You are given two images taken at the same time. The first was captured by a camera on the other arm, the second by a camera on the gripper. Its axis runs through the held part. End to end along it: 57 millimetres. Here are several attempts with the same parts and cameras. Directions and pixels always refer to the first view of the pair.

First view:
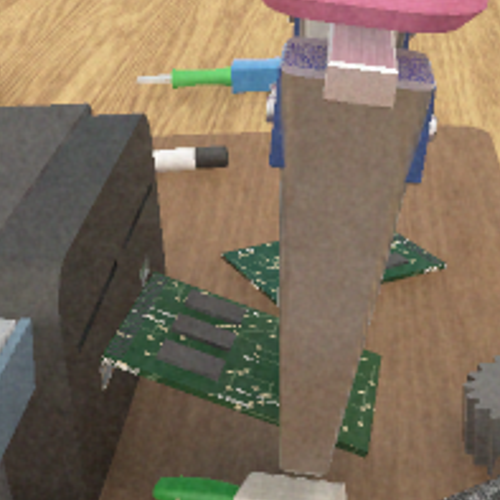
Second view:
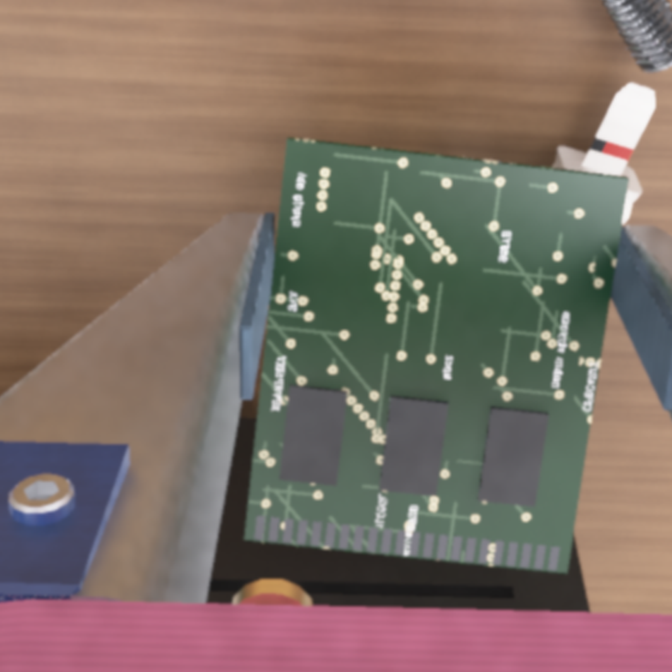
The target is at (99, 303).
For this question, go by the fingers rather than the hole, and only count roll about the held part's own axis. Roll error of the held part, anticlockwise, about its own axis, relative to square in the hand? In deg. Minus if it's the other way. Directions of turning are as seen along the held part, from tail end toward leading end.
0

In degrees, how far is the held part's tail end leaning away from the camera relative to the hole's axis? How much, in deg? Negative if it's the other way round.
5

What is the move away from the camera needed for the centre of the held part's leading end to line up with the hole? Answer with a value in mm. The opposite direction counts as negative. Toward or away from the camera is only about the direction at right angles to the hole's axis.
6.8

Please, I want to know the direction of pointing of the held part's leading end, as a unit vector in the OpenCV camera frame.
[-0.94, -0.35, -0.04]

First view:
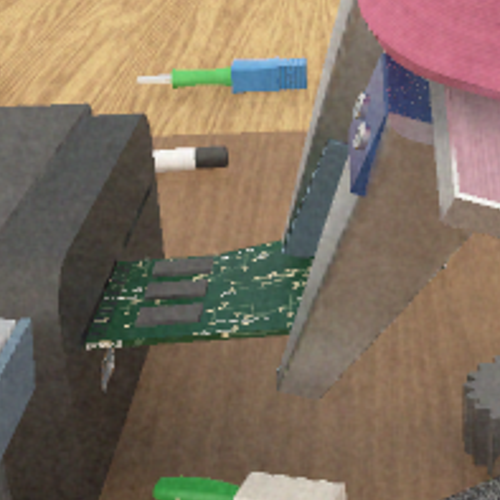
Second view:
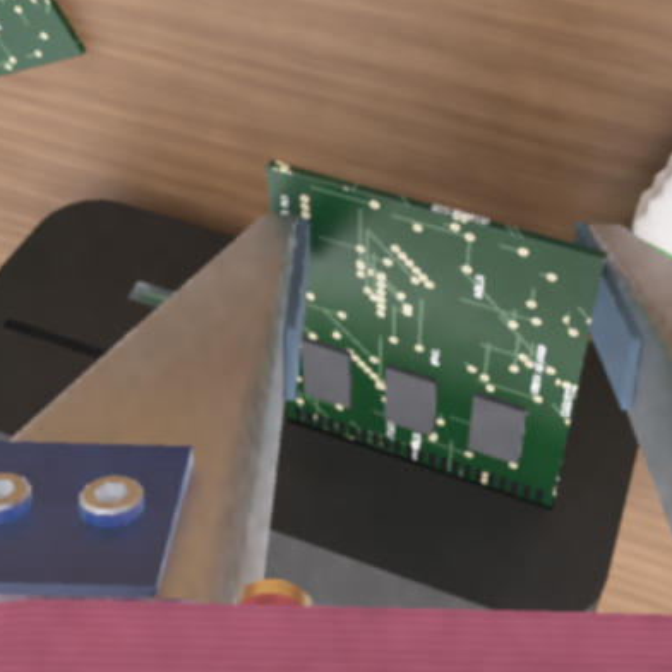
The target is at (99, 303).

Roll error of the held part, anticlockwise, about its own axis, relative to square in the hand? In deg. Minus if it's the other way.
-22

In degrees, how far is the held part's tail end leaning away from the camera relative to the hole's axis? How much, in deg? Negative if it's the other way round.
1

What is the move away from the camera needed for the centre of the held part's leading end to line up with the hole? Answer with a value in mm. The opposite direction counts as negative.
0.1

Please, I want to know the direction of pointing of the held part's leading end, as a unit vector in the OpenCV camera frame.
[-1.00, 0.07, 0.04]
